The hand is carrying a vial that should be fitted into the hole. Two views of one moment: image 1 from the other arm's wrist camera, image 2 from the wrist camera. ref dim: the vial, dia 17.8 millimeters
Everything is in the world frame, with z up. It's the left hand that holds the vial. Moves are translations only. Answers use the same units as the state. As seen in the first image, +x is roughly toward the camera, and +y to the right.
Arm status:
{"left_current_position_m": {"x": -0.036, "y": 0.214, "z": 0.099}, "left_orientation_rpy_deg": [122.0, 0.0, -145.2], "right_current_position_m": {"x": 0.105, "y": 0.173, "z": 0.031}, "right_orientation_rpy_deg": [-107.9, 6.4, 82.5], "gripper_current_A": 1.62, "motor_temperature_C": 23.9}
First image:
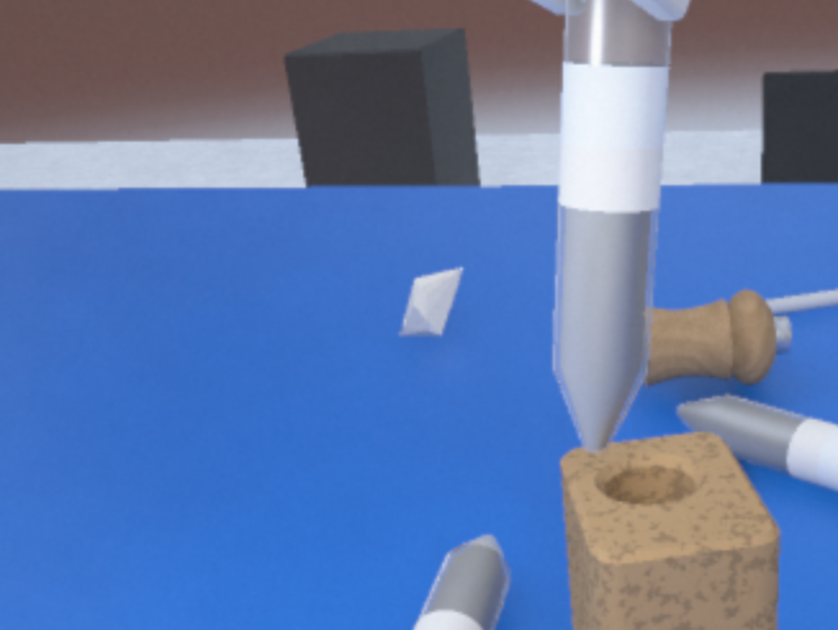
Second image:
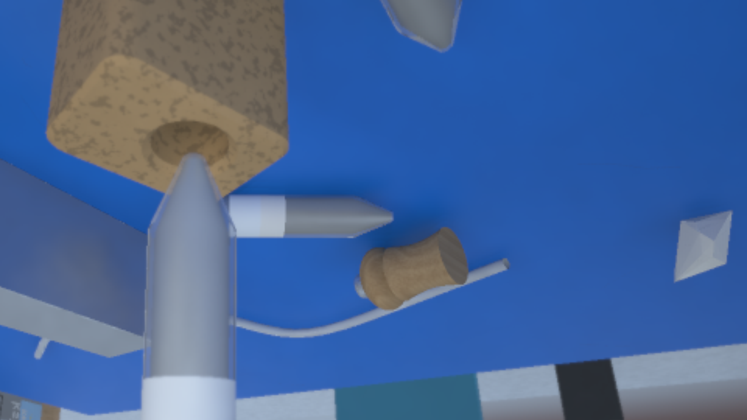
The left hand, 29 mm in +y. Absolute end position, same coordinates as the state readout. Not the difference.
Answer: {"x": -0.036, "y": 0.243, "z": 0.099}
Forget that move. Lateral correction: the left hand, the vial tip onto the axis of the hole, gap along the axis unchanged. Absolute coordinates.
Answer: {"x": -0.043, "y": 0.226, "z": 0.099}
